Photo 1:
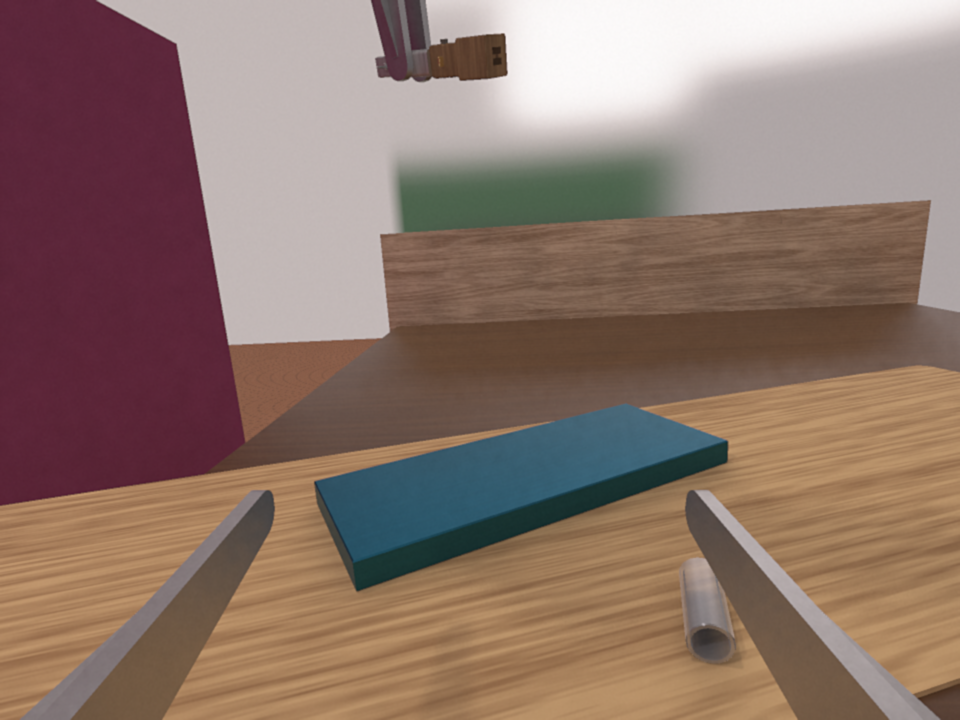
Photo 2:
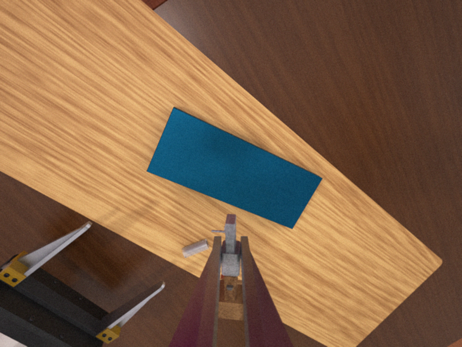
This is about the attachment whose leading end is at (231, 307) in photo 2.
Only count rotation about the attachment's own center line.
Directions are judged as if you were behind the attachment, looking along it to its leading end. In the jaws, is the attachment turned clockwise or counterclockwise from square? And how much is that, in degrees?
clockwise, 6°
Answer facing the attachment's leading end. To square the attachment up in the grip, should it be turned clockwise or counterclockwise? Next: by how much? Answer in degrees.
clockwise, 6°
